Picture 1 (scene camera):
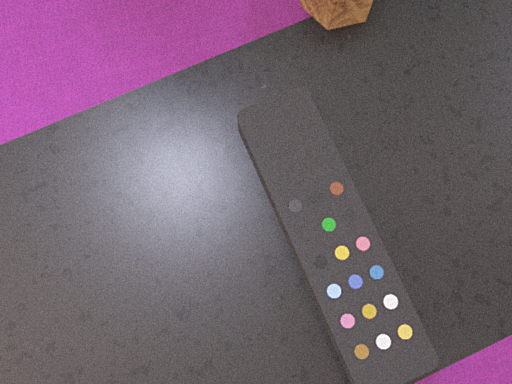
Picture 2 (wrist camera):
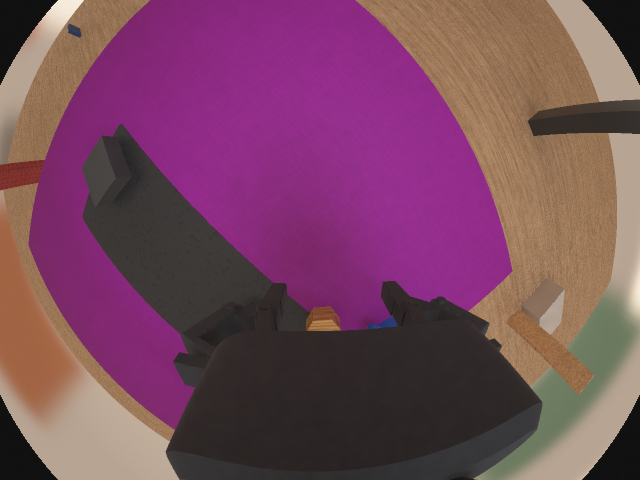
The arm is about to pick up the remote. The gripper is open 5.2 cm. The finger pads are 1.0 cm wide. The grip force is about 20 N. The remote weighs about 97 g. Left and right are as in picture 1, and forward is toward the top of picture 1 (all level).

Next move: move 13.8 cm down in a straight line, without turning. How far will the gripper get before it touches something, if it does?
All the way
